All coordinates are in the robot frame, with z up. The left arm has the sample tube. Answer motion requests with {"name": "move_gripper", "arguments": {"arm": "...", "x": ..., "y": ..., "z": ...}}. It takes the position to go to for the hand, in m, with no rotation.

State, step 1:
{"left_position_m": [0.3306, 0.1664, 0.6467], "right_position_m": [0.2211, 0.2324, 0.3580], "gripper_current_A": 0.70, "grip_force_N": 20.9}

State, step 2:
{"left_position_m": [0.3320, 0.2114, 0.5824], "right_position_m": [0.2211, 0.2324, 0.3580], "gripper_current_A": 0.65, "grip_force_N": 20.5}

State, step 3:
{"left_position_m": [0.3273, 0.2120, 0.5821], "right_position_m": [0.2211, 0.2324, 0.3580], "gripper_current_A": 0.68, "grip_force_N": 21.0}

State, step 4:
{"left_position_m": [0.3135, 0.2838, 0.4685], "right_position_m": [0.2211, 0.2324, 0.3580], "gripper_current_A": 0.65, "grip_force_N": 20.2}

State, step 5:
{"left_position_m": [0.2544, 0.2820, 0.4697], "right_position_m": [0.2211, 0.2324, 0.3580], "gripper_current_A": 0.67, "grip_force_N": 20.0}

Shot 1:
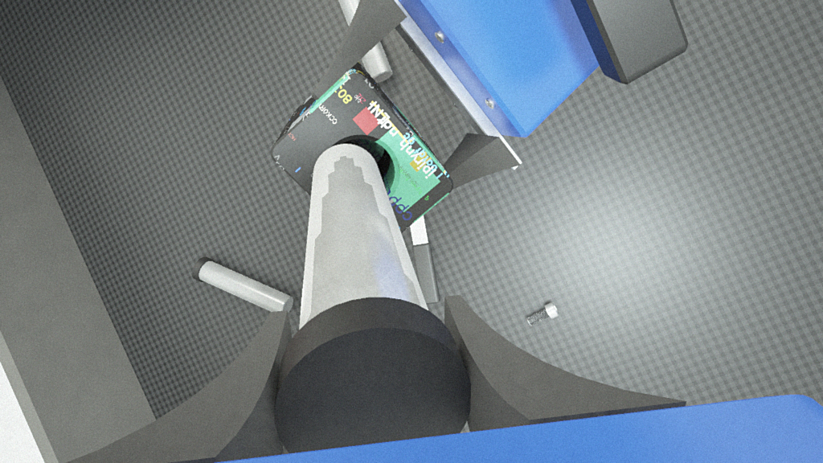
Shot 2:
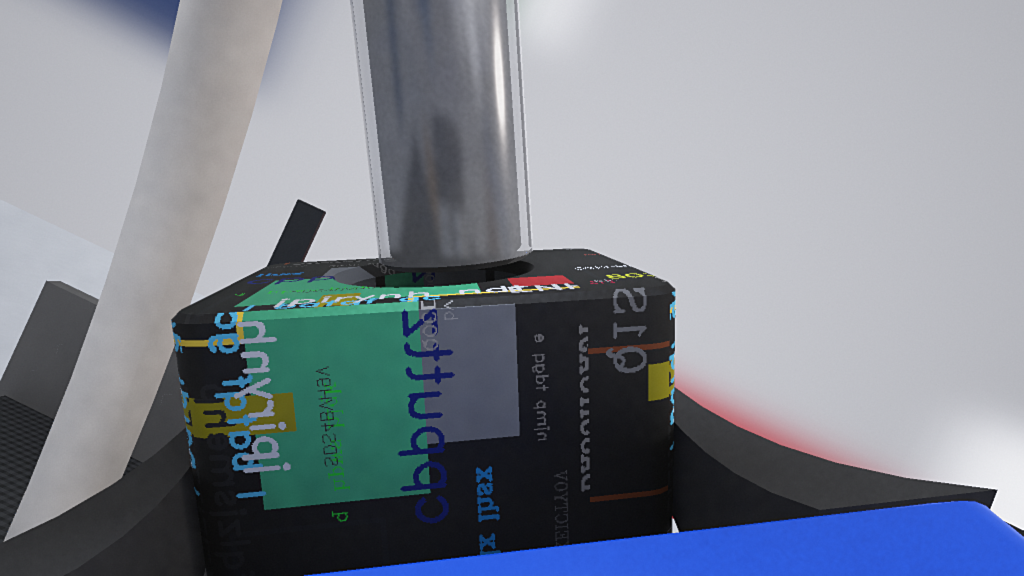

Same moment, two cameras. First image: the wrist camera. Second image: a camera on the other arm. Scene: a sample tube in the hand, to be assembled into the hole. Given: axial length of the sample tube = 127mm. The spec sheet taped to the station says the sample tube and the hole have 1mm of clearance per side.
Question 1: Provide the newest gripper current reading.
0.67 A
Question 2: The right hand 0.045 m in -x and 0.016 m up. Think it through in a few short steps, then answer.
Now at [0.2211, 0.2324, 0.3580]
Move by [-0.0450, 0.0000, 0.0160]
x: 0.2211 - 0.0450 = 0.1761
y: 0.2324 + 0.0000 = 0.2324
z: 0.3580 + 0.0160 = 0.3740
Final answer: {"name": "move_gripper", "arguments": {"arm": "right", "x": 0.1761, "y": 0.2324, "z": 0.3740}}
